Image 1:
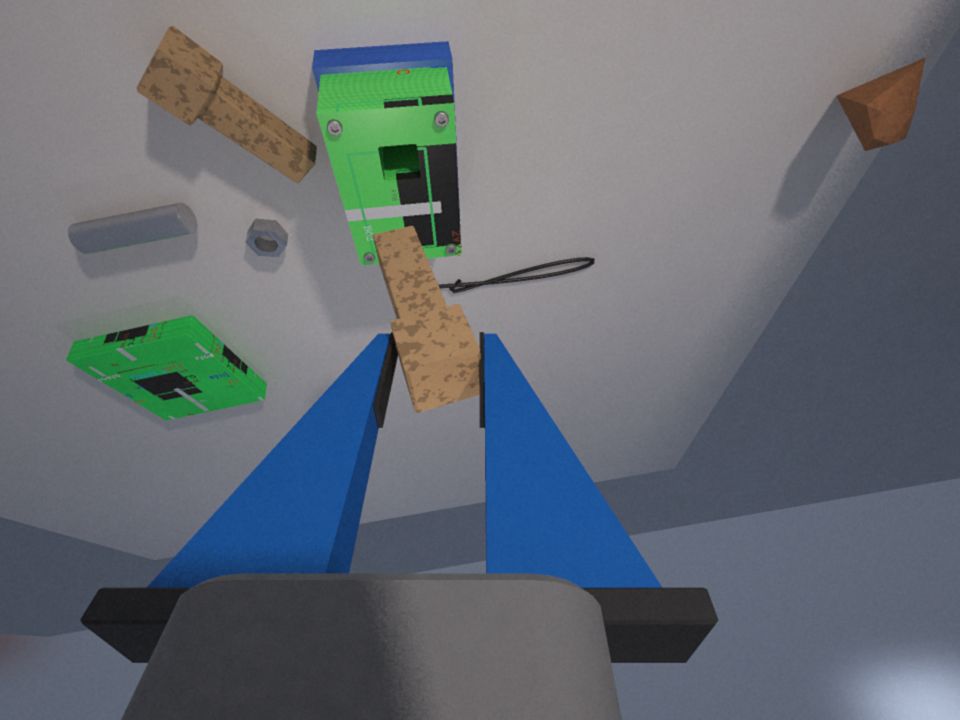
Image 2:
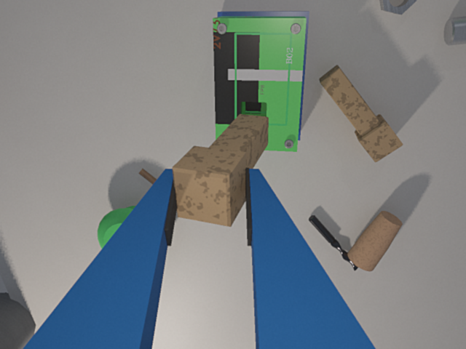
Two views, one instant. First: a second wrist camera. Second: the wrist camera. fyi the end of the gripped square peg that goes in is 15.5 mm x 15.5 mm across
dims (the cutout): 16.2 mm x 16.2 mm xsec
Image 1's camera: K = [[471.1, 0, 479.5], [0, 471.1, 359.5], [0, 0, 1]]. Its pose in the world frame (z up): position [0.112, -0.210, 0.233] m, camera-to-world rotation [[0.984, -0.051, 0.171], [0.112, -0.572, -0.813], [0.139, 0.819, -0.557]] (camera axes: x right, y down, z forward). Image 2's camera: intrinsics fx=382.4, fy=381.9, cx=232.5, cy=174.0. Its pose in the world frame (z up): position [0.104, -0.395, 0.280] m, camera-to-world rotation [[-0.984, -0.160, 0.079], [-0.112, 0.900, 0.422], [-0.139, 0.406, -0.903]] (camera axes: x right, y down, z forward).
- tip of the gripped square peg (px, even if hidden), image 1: (396, 246)
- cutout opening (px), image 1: (400, 163)
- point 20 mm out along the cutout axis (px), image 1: (402, 192)
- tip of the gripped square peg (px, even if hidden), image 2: (253, 129)
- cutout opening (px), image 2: (253, 114)
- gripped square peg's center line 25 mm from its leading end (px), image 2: (238, 149)
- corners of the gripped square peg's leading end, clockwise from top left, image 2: (240, 114), (267, 117), (267, 144), (240, 140)
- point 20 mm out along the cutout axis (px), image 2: (250, 124)
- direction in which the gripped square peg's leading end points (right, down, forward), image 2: [0.32, -0.46, 0.83]
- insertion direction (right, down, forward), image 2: [0.14, -0.41, 0.90]
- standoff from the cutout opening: 45.9 mm
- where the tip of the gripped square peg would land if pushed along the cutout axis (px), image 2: (260, 107)
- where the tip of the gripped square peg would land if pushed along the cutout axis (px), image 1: (391, 174)
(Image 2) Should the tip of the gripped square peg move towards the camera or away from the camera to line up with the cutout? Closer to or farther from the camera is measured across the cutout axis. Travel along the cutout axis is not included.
away
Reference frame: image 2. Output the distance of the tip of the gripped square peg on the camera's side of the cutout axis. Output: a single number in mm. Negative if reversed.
5.9
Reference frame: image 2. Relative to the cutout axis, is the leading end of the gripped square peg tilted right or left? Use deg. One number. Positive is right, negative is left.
9
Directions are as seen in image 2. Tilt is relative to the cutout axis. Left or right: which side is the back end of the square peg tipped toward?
Left
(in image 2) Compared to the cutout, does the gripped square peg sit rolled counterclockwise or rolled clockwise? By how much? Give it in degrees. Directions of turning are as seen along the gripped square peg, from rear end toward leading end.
0°
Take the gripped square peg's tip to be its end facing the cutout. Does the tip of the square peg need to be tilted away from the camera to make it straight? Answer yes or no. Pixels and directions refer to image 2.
yes
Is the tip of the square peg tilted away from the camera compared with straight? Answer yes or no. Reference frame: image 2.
no
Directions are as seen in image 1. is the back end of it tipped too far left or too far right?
right
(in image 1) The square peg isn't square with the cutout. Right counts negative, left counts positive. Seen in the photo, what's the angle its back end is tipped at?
-10°
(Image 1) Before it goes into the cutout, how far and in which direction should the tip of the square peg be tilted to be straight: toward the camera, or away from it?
6° toward the camera
